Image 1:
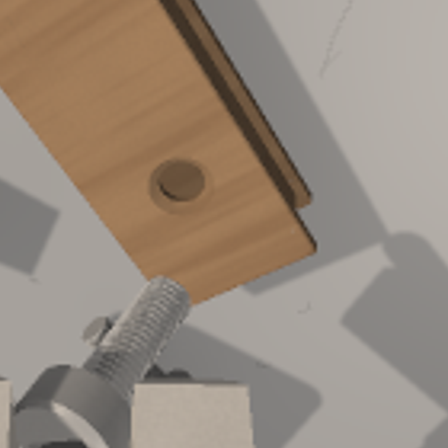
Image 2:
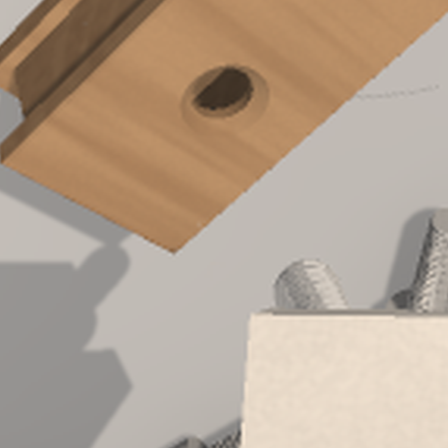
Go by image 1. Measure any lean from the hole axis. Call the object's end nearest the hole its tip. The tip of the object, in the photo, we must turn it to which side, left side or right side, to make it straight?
left
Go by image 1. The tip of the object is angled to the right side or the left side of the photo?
It is angled to the right side.
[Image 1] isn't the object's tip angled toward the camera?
yes
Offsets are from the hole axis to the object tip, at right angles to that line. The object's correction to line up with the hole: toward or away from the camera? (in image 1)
Away
